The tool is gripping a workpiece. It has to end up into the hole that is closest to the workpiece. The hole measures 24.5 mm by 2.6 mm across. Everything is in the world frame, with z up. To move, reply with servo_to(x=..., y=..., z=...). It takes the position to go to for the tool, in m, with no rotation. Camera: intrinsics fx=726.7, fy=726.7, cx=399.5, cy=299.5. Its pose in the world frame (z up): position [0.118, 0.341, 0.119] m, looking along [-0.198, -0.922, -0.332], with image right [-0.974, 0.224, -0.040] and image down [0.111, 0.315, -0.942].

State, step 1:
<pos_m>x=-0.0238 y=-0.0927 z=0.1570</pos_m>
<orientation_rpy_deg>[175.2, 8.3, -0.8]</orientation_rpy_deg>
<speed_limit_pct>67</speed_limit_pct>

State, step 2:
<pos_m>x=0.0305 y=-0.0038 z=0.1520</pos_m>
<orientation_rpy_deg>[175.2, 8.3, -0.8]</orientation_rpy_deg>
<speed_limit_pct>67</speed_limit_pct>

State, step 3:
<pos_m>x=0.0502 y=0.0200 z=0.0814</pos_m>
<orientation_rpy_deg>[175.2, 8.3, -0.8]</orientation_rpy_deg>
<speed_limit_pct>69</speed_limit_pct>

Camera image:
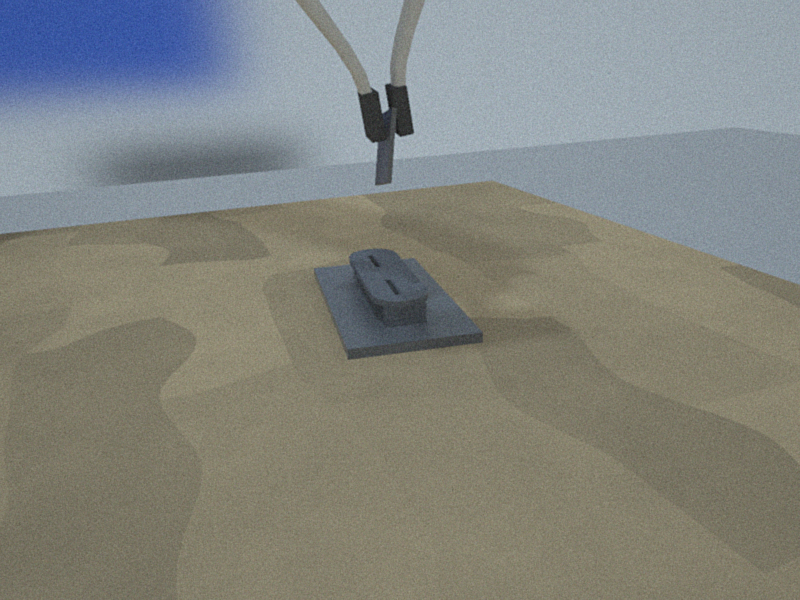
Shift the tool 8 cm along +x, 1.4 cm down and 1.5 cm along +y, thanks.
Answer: servo_to(x=0.1302, y=0.0350, z=0.0674)
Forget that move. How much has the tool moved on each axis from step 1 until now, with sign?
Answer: x=0.0740 y=0.1127 z=-0.0756
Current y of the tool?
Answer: 0.0200 m
